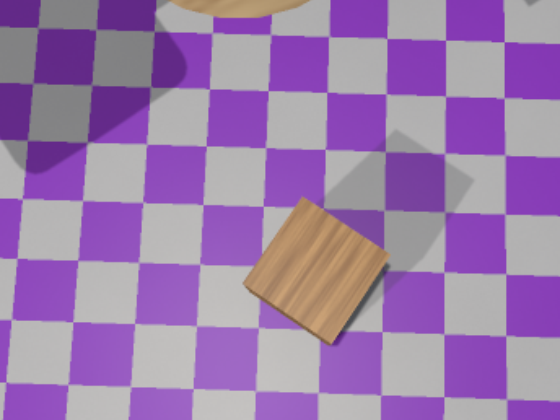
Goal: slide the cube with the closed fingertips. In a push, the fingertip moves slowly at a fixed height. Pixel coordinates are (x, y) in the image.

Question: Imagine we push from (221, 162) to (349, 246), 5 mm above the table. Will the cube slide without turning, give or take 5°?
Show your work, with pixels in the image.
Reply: In the image, it goes mostly right.
The center of mass is at (316, 274).
The push's line passes above the center of mass.
Pushing right, above the center of mass, turns it clockwise.
Answer: No
